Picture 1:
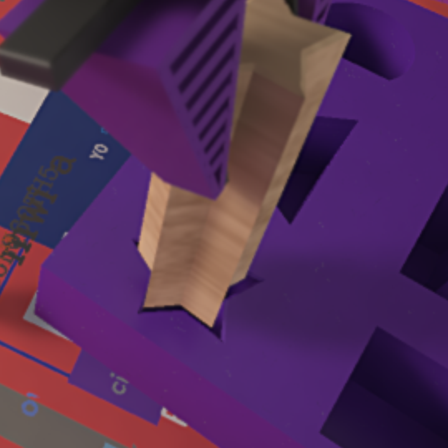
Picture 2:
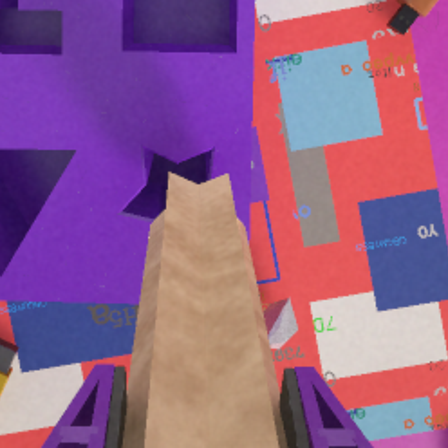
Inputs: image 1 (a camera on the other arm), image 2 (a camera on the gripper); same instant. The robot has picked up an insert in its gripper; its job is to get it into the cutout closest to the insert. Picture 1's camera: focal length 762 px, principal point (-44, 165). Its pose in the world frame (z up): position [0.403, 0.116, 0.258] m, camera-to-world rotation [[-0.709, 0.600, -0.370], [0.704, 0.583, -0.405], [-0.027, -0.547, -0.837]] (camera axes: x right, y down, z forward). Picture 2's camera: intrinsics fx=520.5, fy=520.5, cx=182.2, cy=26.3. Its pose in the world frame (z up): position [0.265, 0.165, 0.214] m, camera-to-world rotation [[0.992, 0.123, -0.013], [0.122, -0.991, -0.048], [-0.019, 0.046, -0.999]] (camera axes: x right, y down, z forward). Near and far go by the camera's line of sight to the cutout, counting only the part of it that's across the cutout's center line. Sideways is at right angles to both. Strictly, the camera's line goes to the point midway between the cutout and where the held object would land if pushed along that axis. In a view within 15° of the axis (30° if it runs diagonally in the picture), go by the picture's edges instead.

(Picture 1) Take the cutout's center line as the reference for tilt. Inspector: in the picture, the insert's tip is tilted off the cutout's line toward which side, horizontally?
Right
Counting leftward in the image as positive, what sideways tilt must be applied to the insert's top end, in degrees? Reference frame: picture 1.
-5°
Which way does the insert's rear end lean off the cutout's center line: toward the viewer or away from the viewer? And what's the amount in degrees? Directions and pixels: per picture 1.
0°
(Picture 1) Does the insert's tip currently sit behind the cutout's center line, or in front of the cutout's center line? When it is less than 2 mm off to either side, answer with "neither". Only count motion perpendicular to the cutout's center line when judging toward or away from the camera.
In front
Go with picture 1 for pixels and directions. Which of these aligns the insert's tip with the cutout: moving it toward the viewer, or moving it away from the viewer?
Away
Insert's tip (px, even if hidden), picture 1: (186, 279)
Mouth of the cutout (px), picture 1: (192, 276)
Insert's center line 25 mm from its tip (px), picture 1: (197, 241)
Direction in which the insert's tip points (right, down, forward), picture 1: [0.10, 0.58, 0.81]
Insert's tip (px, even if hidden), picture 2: (197, 209)
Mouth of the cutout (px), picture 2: (176, 196)
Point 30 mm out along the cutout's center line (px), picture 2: (174, 228)
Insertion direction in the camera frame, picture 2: [0.02, -0.05, 1.00]
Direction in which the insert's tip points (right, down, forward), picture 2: [0.01, -0.13, 0.99]
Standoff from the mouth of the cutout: 11.2 mm
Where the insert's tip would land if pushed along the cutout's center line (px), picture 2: (197, 198)
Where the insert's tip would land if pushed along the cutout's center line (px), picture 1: (178, 293)
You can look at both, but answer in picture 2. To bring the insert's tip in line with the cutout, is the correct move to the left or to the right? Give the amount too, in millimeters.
Left, 8.3 mm
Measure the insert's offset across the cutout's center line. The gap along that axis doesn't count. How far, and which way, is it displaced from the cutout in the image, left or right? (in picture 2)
8.3 mm right
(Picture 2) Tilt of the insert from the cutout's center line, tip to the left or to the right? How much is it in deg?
Left, 1°
